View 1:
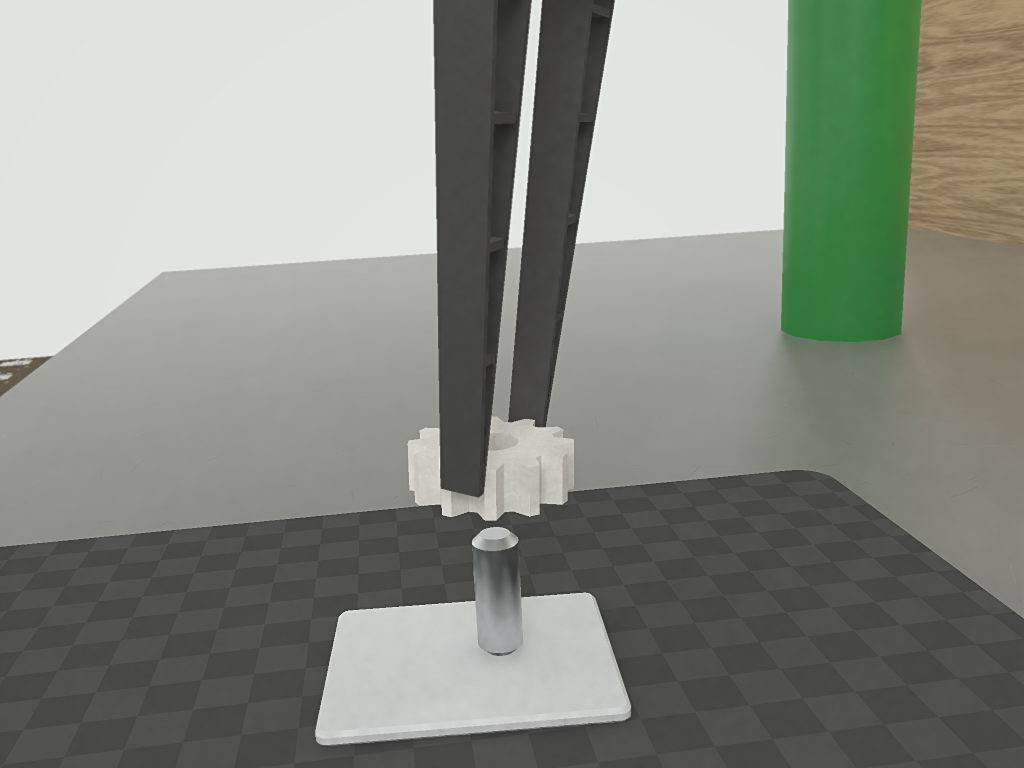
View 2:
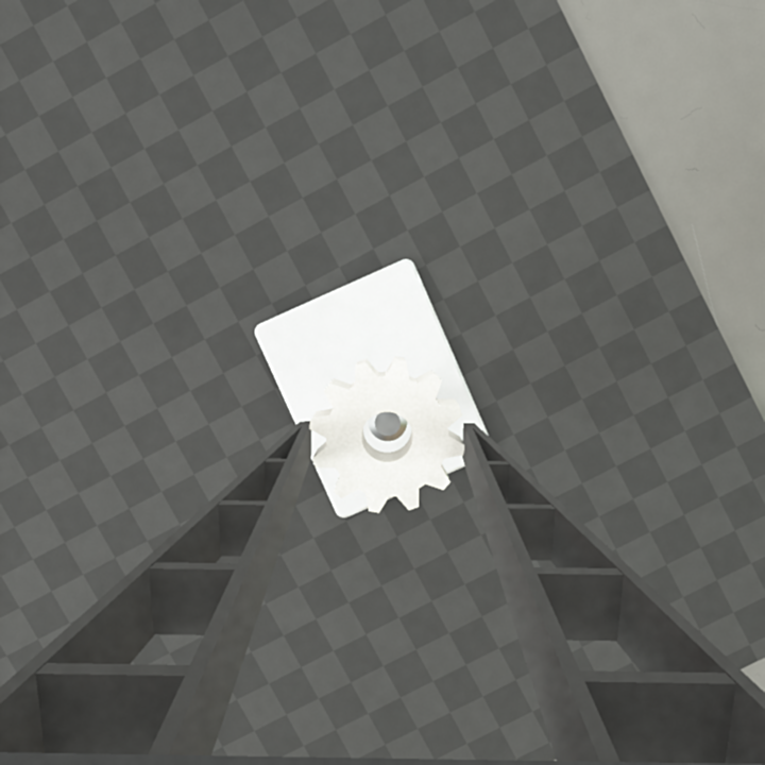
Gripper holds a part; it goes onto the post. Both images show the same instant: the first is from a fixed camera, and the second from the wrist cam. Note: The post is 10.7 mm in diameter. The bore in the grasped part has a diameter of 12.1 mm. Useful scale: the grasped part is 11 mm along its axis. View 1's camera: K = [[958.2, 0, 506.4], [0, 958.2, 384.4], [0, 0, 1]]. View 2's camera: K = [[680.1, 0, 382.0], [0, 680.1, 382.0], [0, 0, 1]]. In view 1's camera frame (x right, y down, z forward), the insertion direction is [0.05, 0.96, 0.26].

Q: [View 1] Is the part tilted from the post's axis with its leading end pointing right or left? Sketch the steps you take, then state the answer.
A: Leading end at (491, 487)
10 mm back along its center line: (491, 445)
If it were straight, that would be at (489, 445)
The difference has a component of 1.8 px right
At about 4.51 px/mm, that's 1.8 / 4.51 = 0.4 mm
Its back end leans asin(0.4 / 10) = 2° that way, so its leading end points left
=> Left
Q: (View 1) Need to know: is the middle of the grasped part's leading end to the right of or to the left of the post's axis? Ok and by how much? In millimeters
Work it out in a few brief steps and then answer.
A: Leading end at (491, 487), post at (494, 533)
Gap along the axis ≈ 11.1 mm
Pushed straight on, it lands at (494, 533)
Its miss has a component of 0.5 px left
Scale that way ≈ 4.39 px/mm
Offset = 0.5 / 4.39 = 0.1 mm
=> 0.1 mm left
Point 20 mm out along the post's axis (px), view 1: (490, 450)
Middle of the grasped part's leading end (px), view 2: (387, 428)
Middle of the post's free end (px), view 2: (387, 422)
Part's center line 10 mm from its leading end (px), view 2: (387, 436)
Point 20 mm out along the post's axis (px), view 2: (386, 434)
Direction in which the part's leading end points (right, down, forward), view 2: [0.01, -0.12, 0.99]
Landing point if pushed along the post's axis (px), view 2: (387, 422)
